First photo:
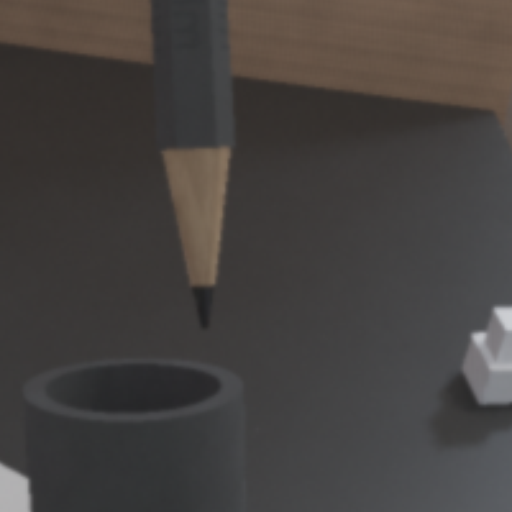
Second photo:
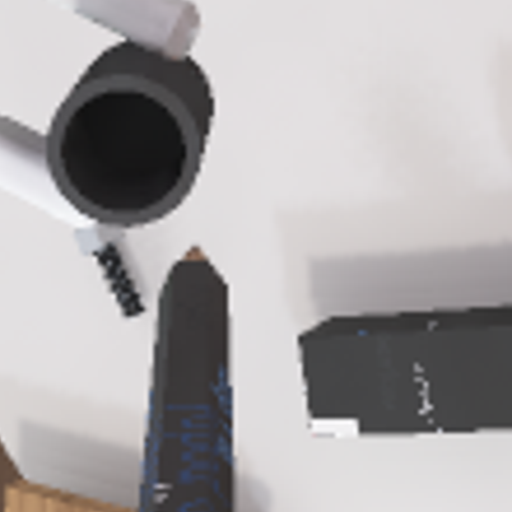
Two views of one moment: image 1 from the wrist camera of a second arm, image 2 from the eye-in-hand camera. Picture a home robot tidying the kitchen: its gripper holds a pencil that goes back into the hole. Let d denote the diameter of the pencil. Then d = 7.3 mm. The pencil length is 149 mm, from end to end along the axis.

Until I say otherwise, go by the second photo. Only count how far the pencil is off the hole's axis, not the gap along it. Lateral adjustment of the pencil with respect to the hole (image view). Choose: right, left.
Left
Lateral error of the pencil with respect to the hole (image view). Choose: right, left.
Right
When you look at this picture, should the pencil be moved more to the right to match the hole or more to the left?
left
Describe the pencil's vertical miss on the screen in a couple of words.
Too far down
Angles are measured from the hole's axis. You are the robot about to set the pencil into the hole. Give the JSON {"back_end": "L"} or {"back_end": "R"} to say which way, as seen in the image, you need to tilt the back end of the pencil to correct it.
{"back_end": "L"}
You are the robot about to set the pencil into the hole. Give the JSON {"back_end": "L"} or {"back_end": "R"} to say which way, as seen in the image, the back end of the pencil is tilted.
{"back_end": "R"}
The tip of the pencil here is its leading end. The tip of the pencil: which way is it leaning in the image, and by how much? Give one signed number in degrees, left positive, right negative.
3°
